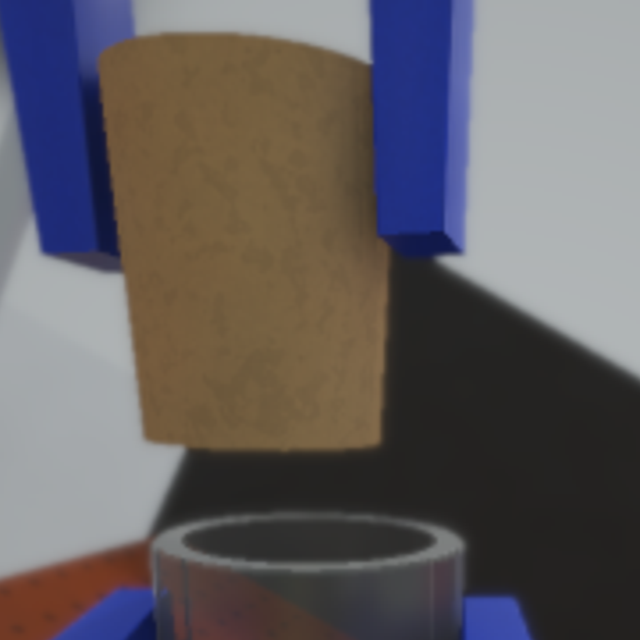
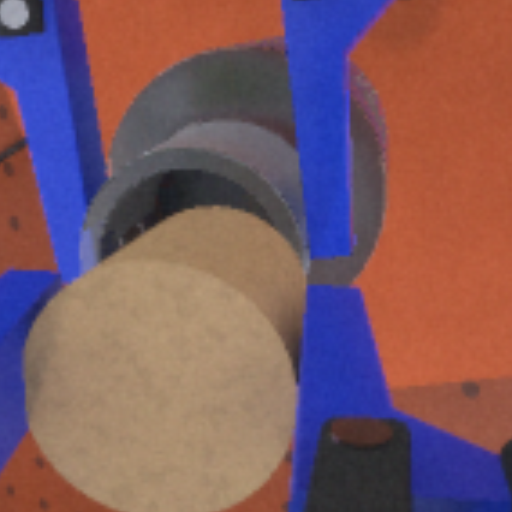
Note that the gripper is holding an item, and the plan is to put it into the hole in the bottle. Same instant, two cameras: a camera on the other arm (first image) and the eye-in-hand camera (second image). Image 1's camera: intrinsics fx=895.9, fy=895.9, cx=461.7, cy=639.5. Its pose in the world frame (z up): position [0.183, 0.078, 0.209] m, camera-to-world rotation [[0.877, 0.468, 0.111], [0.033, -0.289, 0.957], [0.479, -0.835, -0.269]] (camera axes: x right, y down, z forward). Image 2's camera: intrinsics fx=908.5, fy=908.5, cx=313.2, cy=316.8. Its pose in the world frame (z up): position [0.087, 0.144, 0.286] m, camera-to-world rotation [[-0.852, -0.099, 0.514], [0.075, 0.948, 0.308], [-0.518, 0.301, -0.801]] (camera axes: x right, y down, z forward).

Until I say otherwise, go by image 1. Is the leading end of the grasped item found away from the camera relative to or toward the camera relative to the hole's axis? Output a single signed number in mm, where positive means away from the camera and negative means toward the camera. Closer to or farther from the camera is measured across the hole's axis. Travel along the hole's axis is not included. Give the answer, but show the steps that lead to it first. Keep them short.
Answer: Image 1: leading end at [264, 440], hole at [311, 537]
Image 2: leading end at [217, 296], hole at [191, 262]
Let g be the gap along the axis, d the offset away from image 1's camera, and s the offset to the right in image 1
s ≈ -4.9 mm
In image 1 it looks 10.9 mm out along the axis: 0.98 g + 0.18 d = 10.9
In image 2 it looks 5.8 mm across the axis (right is positive): 0.83 d - 0.56 s = 5.8
Solving: g = 10.4 mm, d = 3.7 mm
Answer: 3.7
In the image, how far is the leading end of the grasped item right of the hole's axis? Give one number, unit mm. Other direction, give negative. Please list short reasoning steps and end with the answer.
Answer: Leading end at [264, 440], hole at [311, 537]
Gap along the axis ≈ 10.4 mm
Pushed straight in, it lands at [267, 531]
Its miss has a component of 43.6 px left
Scale that way ≈ 8.92 px/mm
Offset = 43.6 / 8.92 = 4.9 mm
Answer: -4.9
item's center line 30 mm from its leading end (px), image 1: [254, 141]
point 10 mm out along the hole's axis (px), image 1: [309, 447]
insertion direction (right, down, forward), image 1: [-0.03, 0.96, 0.29]
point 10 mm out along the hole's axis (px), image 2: [176, 280]
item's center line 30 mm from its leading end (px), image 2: [168, 377]
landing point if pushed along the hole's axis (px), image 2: [229, 276]
